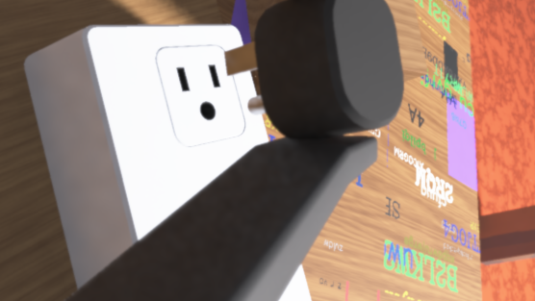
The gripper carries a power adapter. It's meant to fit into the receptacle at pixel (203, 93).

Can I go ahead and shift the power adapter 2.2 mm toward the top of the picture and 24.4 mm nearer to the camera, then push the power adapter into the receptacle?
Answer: No. That move goes the wrong way. Swing the power adapter's back end 3 degrees toward the top of the picture and 10 degrees further from the camera, pivoting on its leading end. Twist it 5 degrees anticlockwise, as seen from its back end. Move the power adapter 2.2 mm toward the top of the picture and 24.4 mm further from the camera. Then guide it straight in.
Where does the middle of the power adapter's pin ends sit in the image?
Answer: (250, 83)
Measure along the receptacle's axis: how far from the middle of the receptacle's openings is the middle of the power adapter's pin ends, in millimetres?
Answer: 41.7 mm
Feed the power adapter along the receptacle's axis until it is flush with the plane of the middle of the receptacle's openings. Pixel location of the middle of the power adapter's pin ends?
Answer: (143, 122)
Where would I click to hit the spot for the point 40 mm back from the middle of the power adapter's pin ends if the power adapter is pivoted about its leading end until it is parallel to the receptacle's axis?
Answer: (378, 37)
